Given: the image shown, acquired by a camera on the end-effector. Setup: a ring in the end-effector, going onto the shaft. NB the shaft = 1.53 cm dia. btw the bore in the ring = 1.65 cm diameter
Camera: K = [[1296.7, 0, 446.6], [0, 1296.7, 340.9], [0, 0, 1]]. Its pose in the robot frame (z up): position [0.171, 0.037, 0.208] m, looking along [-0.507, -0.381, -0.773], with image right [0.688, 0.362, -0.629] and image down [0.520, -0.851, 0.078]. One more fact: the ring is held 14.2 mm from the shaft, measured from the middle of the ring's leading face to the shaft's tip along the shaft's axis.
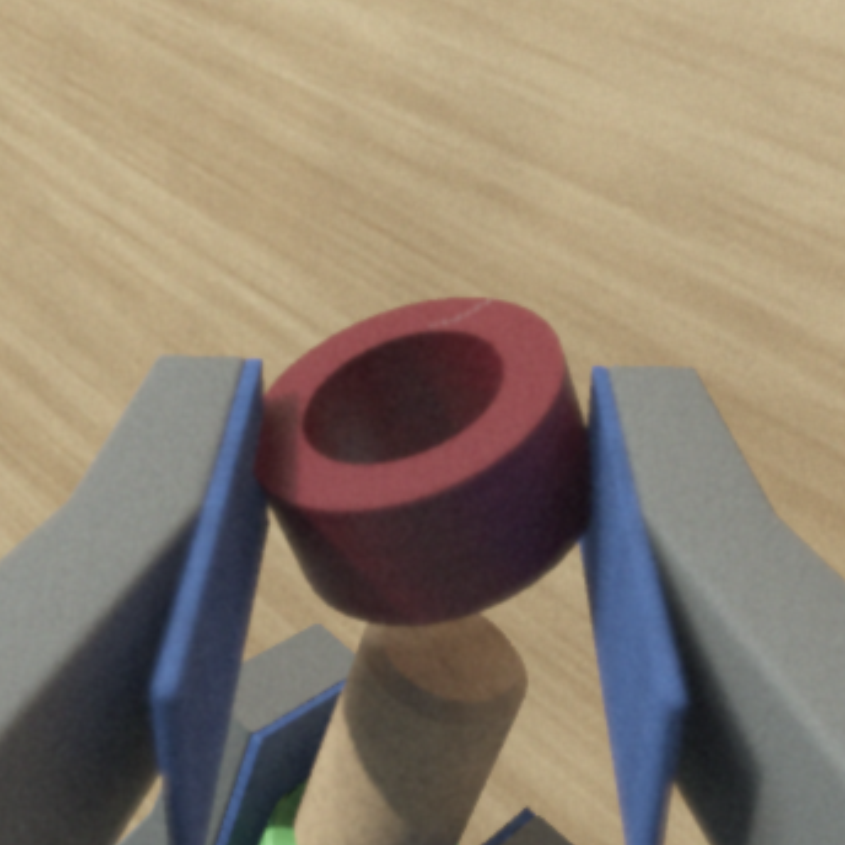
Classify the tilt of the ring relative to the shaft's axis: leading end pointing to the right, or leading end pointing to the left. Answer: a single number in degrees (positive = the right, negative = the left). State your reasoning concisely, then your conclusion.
Leading end at (448, 509)
10 mm back along its center line: (411, 416)
If it were straight, that would be at (485, 410)
The difference has a component of 66.5 px to the left
At about 12.73 px/mm, that's 66.5 / 12.73 = 5.2 mm
Its rear end leans asin(5.2 / 10) = 31° that way, so its leading end points to the right
So: 31

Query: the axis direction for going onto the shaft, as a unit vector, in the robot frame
[0.00, -0.99, -0.10]

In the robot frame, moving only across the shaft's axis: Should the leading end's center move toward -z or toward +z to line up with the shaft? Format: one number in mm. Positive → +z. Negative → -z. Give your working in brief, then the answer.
Move to the right ≈ 4.5 mm, along [0.86, 0.05, -0.50]
Move further from the camera ≈ 1.0 mm, along [-0.50, 0.09, -0.86]
z: 4.5 × -0.5 + 1.0 × -0.86 = -3.1 mm
So: -3.1

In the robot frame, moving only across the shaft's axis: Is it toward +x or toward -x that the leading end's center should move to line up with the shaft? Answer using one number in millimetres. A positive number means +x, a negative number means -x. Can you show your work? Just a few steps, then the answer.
Move to the right ≈ 4.5 mm, along [0.86, 0.05, -0.50]
Move further from the camera ≈ 1.0 mm, along [-0.50, 0.09, -0.86]
x: 4.5 × 0.86 + 1.0 × -0.5 = 3.4 mm
So: 3.4

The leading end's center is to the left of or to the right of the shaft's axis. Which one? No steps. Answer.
left

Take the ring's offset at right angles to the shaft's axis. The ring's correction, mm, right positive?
4.5 mm

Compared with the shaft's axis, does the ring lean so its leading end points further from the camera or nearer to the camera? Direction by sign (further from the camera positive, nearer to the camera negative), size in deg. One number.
15

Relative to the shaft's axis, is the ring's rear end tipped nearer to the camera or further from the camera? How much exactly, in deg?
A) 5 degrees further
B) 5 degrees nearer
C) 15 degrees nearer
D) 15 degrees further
C

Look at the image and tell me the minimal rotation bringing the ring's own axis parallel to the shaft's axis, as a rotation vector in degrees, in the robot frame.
[-27, 2, -21]
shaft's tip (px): (450, 648)
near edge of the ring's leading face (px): (419, 628)
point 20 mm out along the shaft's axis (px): (524, 467)
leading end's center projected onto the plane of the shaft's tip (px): (400, 635)
